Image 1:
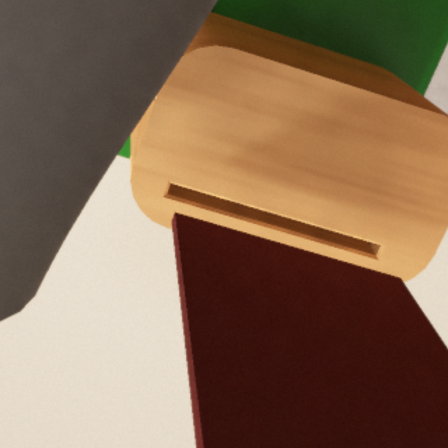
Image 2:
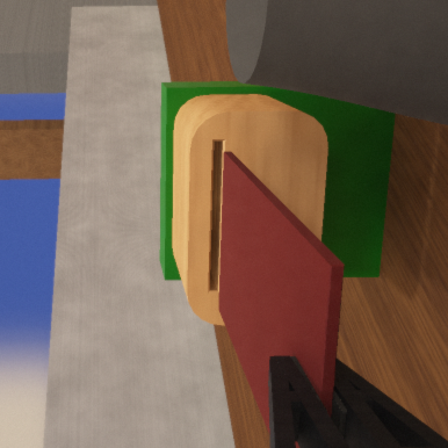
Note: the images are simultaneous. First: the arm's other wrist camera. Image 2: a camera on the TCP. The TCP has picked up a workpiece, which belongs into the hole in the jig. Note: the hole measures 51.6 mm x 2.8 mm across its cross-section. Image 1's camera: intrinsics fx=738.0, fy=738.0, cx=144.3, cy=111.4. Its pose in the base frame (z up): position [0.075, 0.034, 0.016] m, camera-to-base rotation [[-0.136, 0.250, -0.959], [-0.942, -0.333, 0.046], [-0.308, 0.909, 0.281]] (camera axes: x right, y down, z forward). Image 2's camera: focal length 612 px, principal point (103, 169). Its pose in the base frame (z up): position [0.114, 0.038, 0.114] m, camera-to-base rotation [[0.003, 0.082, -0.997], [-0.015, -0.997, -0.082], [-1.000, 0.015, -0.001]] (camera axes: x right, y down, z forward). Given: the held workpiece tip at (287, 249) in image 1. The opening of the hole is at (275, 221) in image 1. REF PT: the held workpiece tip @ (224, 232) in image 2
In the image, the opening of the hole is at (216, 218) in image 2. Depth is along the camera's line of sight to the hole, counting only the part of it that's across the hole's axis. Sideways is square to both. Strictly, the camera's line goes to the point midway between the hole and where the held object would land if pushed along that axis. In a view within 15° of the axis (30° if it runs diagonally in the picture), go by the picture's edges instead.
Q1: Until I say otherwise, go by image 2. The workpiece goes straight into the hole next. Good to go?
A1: Yes. It's lined up and straight, so slide it straight in.
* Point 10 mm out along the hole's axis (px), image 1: (284, 241)
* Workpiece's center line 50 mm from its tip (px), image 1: (355, 412)
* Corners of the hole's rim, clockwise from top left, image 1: (170, 184), (381, 246), (377, 256), (166, 195)
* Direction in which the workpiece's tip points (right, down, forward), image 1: [-0.01, -0.30, 0.95]
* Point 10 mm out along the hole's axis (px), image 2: (222, 228)
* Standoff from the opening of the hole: 13.5 mm
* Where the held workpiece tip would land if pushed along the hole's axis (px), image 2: (216, 218)
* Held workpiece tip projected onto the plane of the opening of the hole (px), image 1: (275, 221)
